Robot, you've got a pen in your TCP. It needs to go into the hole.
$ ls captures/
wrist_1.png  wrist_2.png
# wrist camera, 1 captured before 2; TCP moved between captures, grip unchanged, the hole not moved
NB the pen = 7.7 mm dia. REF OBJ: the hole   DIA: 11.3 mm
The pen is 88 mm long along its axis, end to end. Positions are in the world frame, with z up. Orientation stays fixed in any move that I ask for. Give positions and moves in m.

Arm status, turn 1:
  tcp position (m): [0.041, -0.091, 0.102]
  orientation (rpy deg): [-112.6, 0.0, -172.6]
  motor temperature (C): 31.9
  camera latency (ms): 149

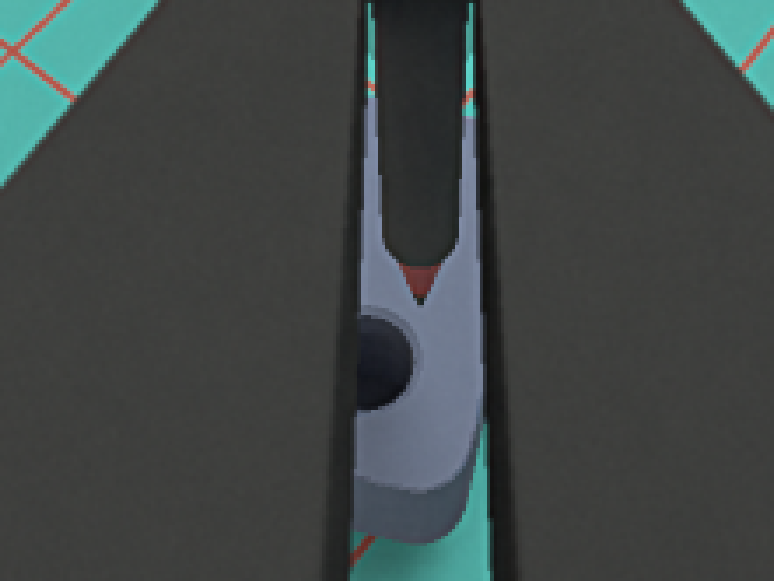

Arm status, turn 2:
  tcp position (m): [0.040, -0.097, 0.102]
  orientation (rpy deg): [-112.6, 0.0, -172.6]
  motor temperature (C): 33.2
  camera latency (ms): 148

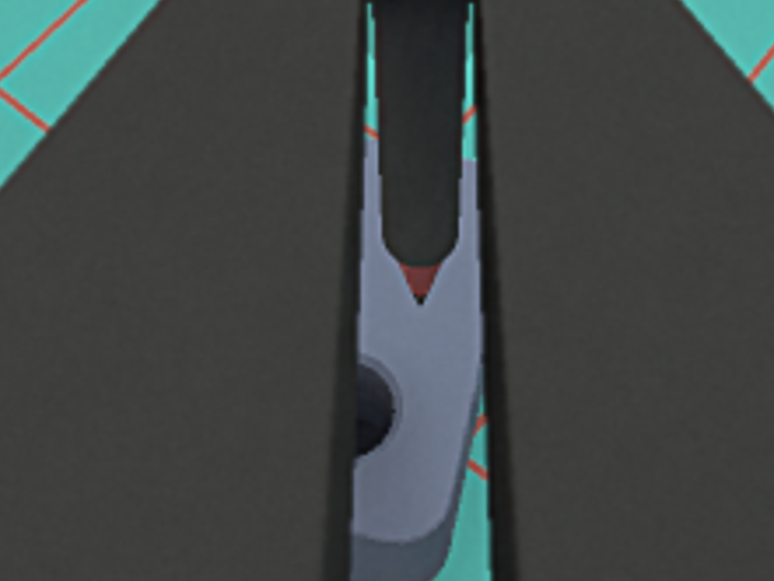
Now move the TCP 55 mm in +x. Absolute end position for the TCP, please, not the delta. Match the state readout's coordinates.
[0.095, -0.097, 0.102]

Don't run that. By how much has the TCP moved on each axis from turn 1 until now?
[-0.001, -0.006, 0.000]

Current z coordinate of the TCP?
0.102

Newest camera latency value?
148 ms
